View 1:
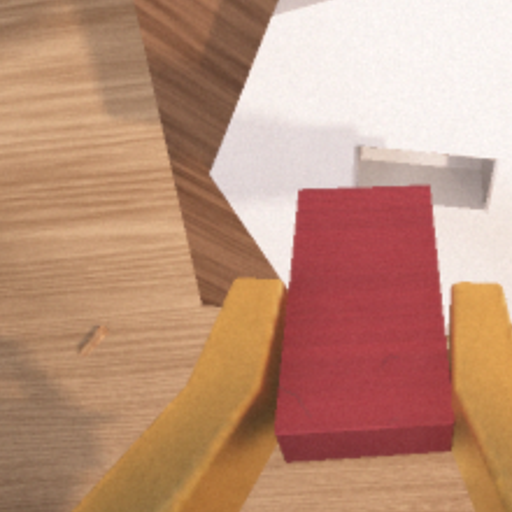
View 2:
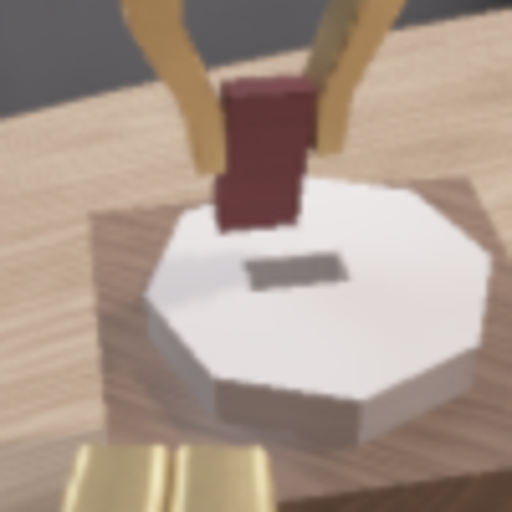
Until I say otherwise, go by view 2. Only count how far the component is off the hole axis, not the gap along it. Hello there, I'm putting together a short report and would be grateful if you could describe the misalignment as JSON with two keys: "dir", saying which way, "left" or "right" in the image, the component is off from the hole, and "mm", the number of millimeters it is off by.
{"dir": "left", "mm": 11.6}

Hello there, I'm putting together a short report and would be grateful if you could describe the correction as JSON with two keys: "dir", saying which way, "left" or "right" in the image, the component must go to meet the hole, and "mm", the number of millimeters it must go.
{"dir": "right", "mm": 11.6}

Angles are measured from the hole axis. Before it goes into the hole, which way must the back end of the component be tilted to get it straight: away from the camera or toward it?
The back end must be tilted 2.2° away from the camera.

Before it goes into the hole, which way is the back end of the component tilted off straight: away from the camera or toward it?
The back end is tilted 2.2° toward the camera.

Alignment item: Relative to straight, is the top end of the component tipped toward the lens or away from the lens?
The top end is tipped 2.2° toward the lens.

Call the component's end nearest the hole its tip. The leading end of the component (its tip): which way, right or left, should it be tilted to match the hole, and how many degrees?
Right, 5.3°

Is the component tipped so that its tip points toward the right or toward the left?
Its tip points toward the left.

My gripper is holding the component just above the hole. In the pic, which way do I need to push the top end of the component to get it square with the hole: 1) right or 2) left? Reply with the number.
2

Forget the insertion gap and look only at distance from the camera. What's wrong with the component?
Too far from the camera.

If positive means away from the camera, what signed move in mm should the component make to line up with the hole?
-3.7 mm

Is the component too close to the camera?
No.

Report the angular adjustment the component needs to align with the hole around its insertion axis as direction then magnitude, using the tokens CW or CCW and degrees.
CW 5.3

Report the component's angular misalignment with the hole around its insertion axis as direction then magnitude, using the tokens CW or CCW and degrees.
CCW 5.3
